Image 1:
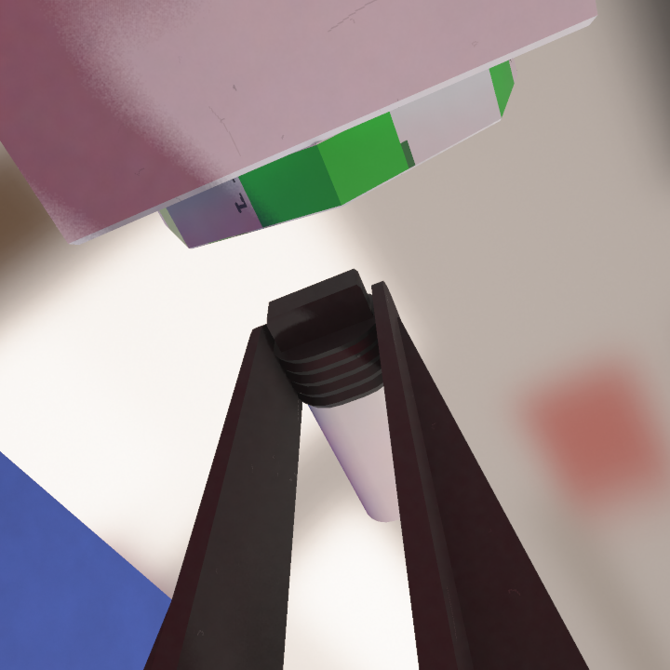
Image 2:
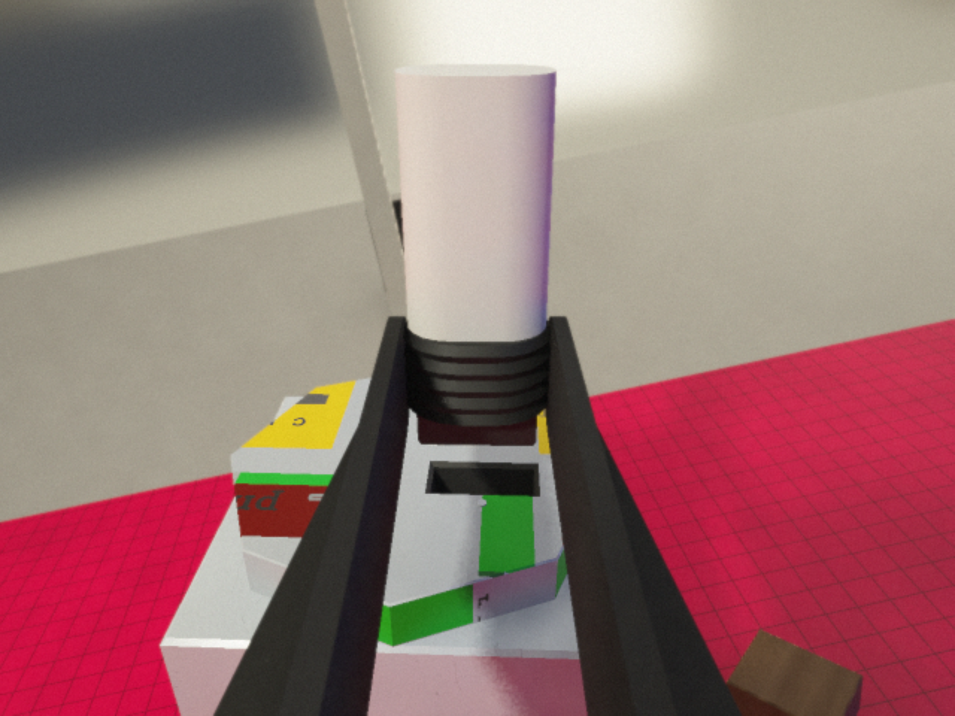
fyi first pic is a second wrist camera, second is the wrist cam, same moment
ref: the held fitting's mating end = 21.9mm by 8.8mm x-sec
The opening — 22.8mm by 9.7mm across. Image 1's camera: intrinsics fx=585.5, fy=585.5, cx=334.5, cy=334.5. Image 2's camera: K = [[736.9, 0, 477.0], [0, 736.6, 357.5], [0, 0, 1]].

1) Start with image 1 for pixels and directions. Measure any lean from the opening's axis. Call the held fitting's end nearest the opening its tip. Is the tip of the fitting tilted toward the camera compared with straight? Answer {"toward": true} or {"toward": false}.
{"toward": true}
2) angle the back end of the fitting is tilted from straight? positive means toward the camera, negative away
-2°
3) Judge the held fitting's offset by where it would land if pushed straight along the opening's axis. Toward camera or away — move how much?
14 mm away from the camera.
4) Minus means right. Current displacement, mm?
2 mm
